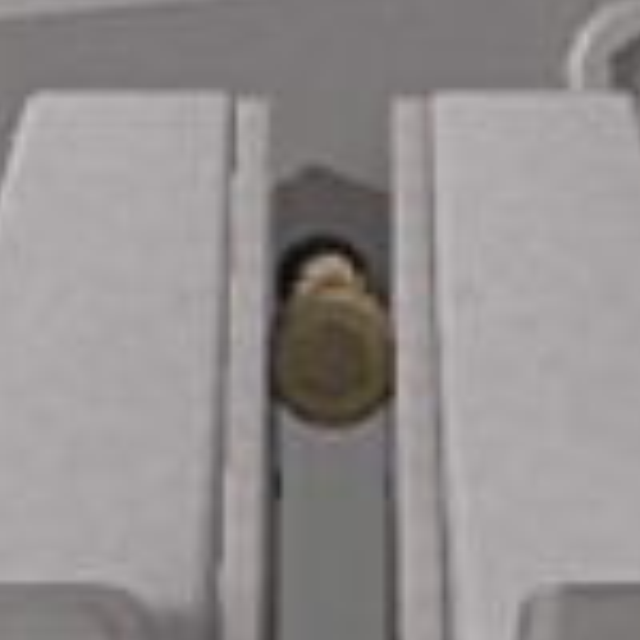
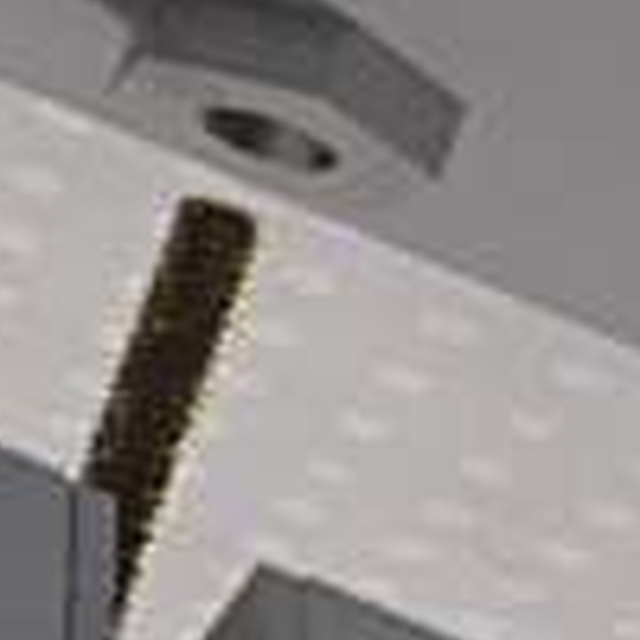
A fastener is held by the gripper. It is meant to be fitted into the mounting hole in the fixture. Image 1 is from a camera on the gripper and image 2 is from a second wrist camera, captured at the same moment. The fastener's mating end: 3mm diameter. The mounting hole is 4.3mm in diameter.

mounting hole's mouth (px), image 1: [322, 282]
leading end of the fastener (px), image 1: [332, 289]
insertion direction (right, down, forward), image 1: [0.00, -0.01, 1.00]
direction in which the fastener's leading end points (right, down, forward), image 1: [0.00, -0.01, 1.00]
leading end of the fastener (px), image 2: [225, 214]
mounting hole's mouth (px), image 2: [268, 139]
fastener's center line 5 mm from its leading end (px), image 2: [165, 375]
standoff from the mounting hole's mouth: 2.6 mm
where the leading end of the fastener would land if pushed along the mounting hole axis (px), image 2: [255, 132]
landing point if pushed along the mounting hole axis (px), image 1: [332, 284]
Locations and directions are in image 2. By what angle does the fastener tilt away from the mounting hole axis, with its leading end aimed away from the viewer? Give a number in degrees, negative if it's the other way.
0
